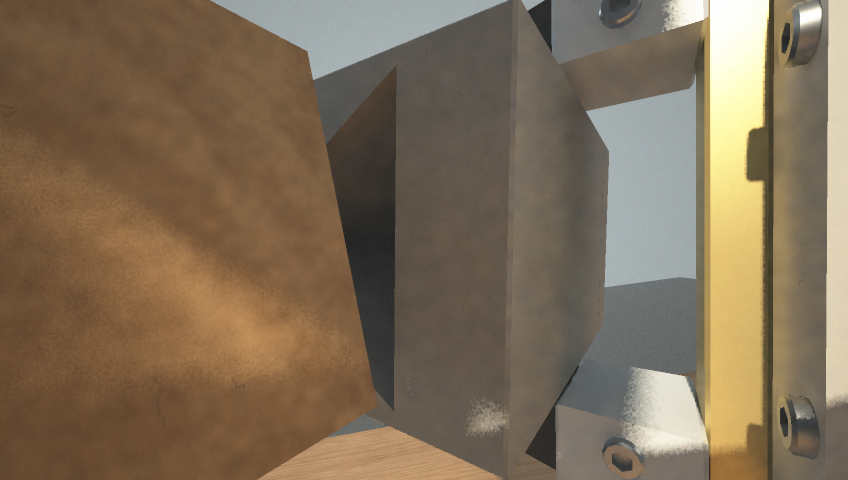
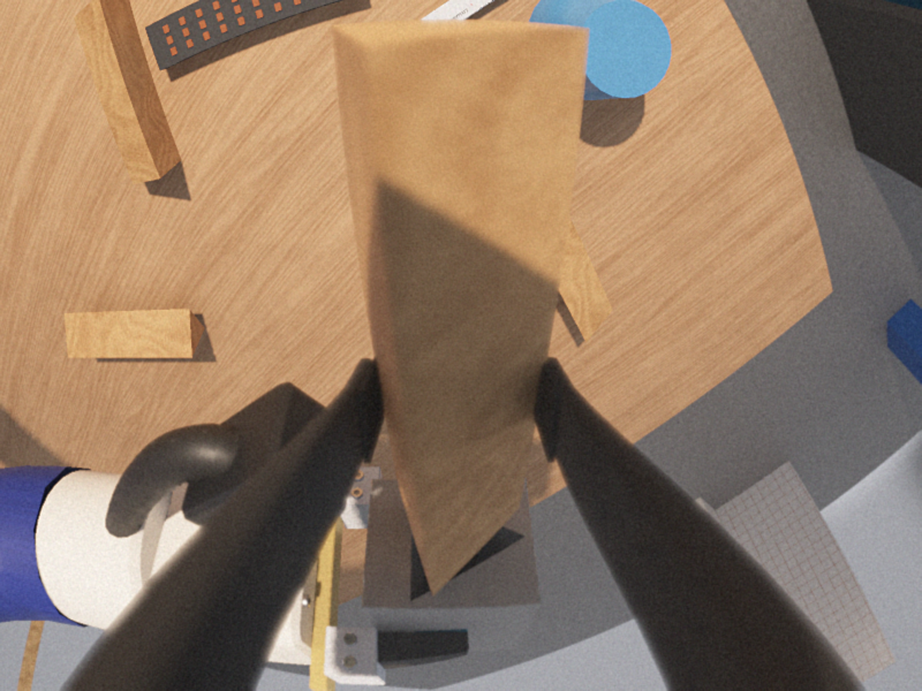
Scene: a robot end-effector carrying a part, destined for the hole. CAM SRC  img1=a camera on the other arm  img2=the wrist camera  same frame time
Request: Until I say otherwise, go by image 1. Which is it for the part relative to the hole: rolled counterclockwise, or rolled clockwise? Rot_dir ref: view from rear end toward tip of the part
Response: counterclockwise
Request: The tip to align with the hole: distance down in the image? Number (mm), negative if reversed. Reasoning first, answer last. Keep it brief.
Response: Tip at [282, 243], hole at [329, 239]
Gap along the axis ≈ 7.0 mm
Pushed straight in, it lands at [328, 242]
Its miss has a component of 2.9 px down in the image
Scale that way ≈ 7.09 px/mm
Offset = 2.9 / 7.09 = 0.4 mm
Answer: -0.4
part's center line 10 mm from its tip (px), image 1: [188, 245]
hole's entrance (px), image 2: [449, 539]
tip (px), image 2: [450, 528]
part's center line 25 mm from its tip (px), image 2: [448, 487]
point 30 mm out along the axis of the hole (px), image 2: [447, 493]
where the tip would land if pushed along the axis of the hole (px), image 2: [450, 538]
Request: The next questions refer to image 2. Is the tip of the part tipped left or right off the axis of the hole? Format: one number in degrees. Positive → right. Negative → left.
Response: 0
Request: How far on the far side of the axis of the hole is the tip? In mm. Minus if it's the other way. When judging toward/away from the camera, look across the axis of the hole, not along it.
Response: 0.4
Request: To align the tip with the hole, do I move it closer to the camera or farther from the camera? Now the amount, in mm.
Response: 0.4 mm closer
